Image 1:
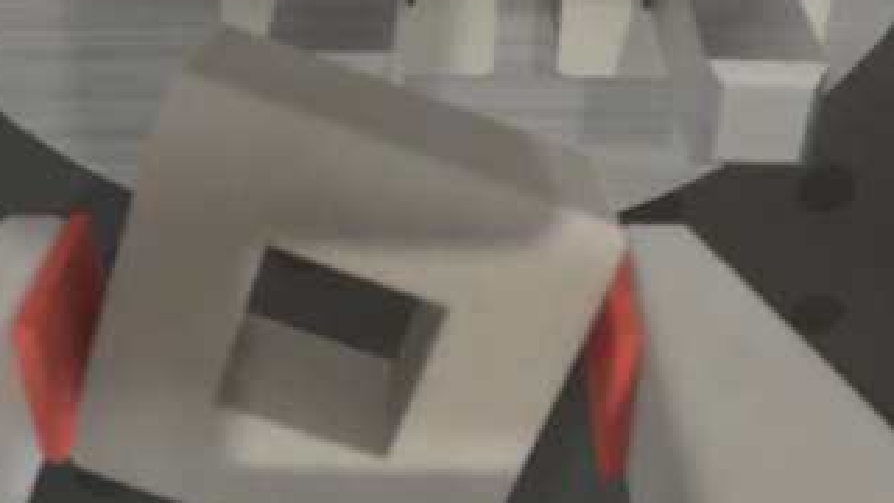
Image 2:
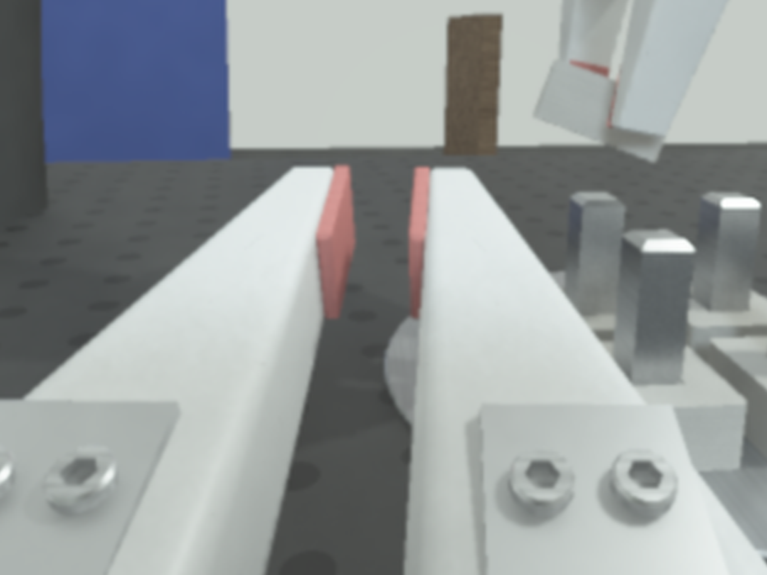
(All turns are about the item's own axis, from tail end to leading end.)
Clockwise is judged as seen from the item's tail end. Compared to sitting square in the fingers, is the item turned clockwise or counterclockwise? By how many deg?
clockwise, 20°
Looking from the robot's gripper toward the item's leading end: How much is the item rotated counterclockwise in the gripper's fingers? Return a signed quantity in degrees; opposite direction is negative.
-20
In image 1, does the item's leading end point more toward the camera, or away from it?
away
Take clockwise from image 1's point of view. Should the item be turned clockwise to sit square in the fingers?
no
